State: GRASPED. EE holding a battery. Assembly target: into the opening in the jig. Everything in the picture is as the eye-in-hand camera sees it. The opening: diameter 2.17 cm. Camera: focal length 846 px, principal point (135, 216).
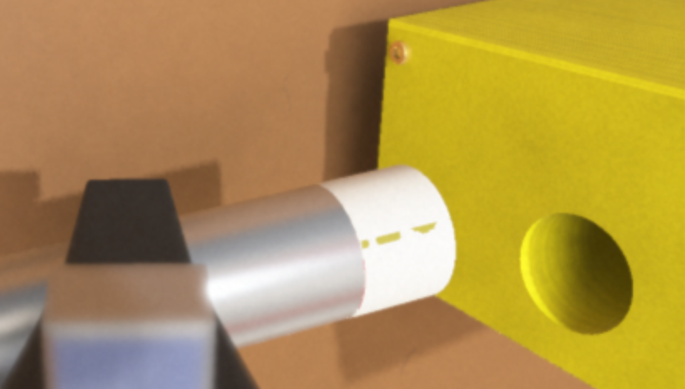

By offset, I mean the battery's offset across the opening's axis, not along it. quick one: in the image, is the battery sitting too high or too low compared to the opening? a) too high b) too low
a
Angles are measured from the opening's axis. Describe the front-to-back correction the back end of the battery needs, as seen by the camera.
Leaning toward the camera
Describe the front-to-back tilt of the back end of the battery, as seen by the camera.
Leaning away from the camera
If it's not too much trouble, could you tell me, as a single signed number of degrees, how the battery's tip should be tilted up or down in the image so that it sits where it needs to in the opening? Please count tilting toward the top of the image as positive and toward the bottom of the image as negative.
+3.6°
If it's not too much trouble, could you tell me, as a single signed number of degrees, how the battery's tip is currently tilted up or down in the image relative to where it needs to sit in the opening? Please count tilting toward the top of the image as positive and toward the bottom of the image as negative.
-3.6°
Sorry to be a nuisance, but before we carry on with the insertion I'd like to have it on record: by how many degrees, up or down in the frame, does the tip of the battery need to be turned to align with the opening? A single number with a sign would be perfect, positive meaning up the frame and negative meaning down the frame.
+3.6°
